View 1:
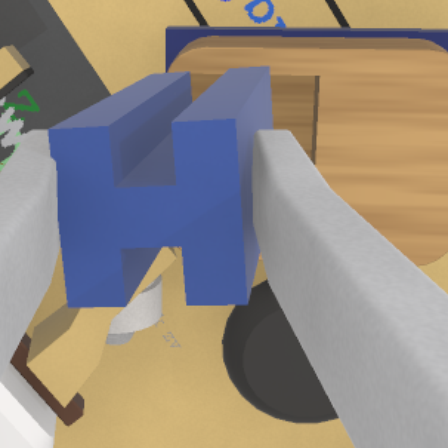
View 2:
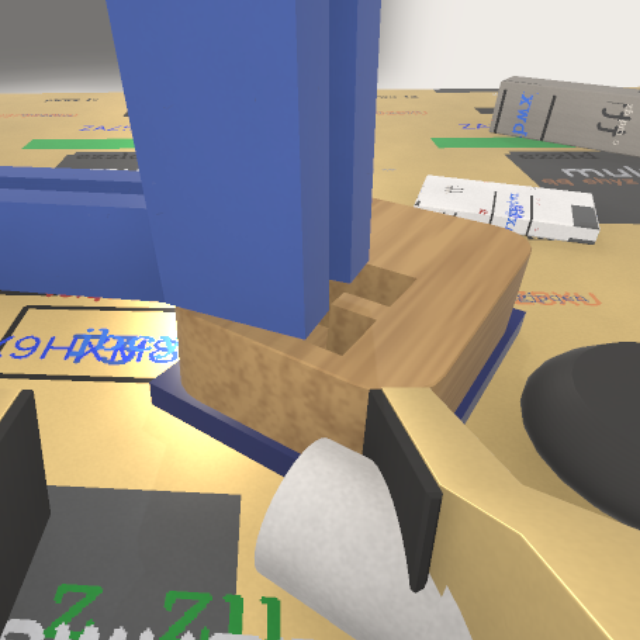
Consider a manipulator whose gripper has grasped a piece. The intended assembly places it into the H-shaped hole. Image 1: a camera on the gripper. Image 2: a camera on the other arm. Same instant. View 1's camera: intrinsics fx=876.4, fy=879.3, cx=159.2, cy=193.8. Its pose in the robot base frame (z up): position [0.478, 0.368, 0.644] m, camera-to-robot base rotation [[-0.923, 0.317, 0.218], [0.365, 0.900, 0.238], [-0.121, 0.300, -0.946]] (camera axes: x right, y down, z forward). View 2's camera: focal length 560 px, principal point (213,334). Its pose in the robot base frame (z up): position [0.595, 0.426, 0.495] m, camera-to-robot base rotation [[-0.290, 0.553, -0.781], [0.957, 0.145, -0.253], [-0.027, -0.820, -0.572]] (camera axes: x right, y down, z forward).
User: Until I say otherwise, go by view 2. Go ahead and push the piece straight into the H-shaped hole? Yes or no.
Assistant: No. Swing the piece's back end 5 degrees right, pivoting on its leading end. Twist it 5 degrees clockwise, as seen from its back end. Move the piece 7.2 mm right and 5.4 mm away from the camera. Then guide it straight in.
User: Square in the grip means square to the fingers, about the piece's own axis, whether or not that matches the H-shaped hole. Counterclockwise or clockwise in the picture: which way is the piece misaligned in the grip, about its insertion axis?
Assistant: counterclockwise
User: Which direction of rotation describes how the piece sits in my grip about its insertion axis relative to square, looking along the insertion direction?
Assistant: Counterclockwise
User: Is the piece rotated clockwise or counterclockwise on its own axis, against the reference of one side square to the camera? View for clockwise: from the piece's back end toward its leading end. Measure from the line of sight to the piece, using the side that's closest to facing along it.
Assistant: Clockwise
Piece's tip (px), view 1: (213,129)
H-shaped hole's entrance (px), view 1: (249,140)
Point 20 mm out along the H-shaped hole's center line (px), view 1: (247,162)
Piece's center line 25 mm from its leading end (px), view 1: (199,148)
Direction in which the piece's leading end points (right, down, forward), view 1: [0.18, -0.23, 0.96]
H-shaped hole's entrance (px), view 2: (307,287)
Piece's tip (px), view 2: (269,281)
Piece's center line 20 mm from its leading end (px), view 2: (261,175)
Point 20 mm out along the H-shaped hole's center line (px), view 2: (315,188)
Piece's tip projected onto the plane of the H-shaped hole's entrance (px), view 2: (268,300)
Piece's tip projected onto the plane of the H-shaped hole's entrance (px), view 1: (214,125)
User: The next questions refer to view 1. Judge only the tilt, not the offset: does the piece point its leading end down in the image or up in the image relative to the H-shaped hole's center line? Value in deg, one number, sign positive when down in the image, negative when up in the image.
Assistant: 4
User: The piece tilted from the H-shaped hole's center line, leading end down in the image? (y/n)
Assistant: Yes
